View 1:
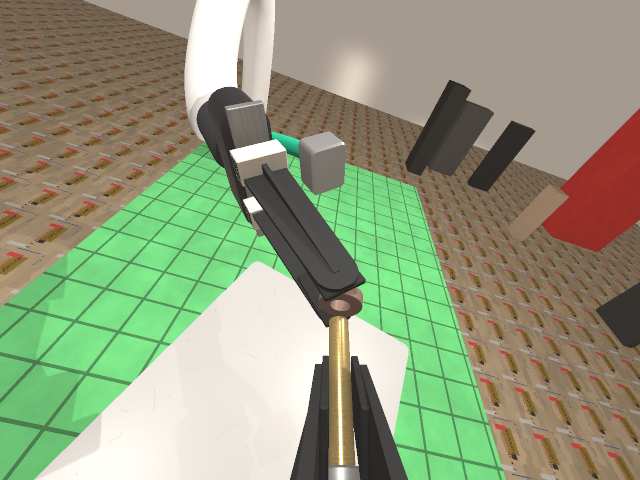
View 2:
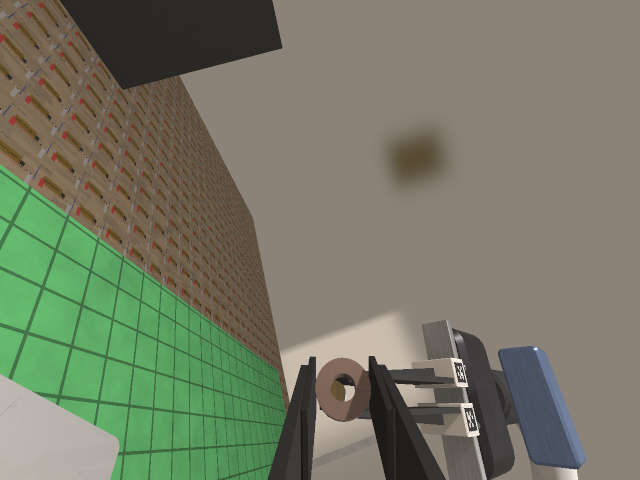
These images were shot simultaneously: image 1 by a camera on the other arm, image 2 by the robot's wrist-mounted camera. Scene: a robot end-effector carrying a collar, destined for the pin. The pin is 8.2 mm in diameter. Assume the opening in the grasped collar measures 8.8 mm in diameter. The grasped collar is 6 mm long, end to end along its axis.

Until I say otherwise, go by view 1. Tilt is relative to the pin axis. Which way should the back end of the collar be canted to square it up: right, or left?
It should be canted left.

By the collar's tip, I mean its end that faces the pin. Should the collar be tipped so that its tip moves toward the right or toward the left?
Its tip should move toward the right.

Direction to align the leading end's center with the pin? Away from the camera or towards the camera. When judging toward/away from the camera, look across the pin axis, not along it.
Away

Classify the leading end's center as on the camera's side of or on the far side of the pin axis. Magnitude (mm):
Camera's side, 3 mm

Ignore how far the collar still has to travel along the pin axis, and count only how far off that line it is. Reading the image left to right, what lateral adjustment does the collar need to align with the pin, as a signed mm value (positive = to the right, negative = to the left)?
-1 mm

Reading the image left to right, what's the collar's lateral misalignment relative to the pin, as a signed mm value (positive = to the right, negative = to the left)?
+1 mm
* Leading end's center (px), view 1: x=340, y=305
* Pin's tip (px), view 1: x=338, y=321
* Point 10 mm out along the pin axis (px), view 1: x=338, y=300
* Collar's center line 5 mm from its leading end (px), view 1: x=341, y=295
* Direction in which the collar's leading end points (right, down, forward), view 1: [-0.14, 0.69, -0.71]
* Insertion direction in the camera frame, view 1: [-0.01, 0.70, -0.72]
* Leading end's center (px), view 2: x=342, y=390
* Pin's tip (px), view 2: x=334, y=392
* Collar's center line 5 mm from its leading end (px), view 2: x=343, y=387
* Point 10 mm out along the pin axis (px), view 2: x=334, y=392
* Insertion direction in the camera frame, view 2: [0.02, 0.51, 0.86]
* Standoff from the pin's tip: 6 mm
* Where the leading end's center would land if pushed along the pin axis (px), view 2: x=342, y=390
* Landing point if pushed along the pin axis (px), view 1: x=340, y=317
